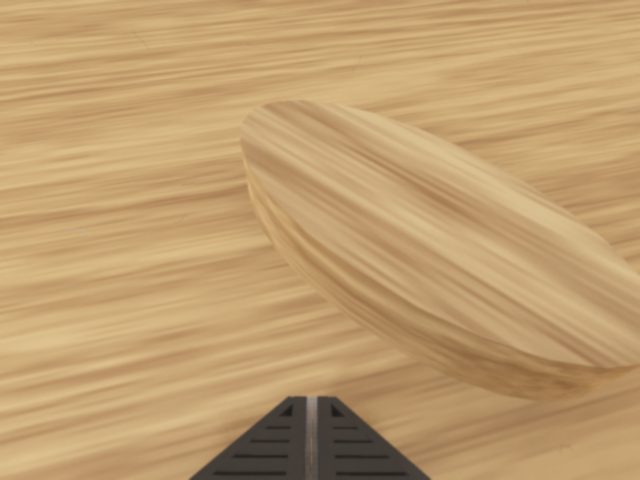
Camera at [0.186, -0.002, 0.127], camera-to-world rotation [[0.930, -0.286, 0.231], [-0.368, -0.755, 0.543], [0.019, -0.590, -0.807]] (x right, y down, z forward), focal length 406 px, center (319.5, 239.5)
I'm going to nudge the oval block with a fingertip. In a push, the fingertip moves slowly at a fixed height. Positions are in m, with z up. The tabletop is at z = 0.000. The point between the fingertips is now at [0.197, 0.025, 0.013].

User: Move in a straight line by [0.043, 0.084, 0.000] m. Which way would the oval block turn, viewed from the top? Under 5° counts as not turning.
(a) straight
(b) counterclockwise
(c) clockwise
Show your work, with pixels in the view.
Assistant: The push goes from [312, 406] to [337, 163].
In the view, it goes mostly up.
The center of mass is at [407, 231]. Projected to the push's height, it's at [406, 236].
The push's line passes left of the center of mass.
Pushing up, left of the center of mass, turns it clockwise.
Answer: c

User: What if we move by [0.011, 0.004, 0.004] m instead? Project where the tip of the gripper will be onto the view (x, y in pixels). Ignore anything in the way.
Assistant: [347, 373]

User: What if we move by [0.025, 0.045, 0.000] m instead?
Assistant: [334, 249]

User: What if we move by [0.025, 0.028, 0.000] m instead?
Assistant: [354, 290]

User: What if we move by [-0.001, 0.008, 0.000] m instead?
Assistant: [298, 381]
